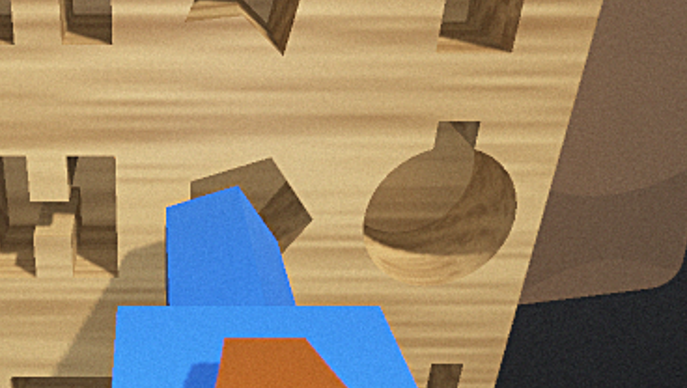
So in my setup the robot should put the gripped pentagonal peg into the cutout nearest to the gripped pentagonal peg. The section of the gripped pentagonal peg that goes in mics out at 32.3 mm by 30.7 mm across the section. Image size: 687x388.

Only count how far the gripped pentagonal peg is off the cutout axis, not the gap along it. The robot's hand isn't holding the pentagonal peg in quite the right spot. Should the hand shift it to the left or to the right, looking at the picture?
It should shift it to the right.

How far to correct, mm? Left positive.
-9.1 mm

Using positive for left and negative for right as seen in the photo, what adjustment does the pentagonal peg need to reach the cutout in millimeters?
-9.1 mm
